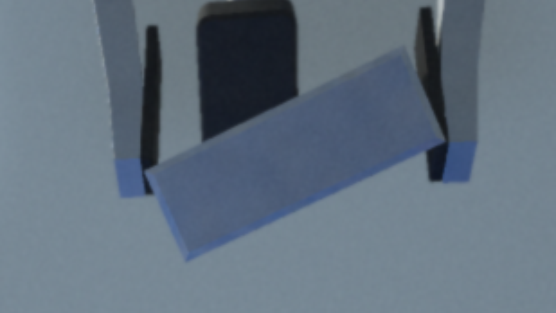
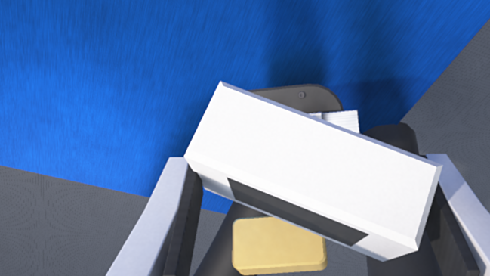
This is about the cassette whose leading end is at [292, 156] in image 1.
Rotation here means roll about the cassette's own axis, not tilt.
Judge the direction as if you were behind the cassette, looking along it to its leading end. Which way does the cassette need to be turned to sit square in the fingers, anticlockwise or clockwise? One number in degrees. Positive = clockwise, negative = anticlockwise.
-23
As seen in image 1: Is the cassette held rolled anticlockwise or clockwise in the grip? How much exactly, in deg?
anticlockwise, 23°
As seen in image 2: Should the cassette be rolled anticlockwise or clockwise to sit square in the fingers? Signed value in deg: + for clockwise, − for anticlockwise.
-23
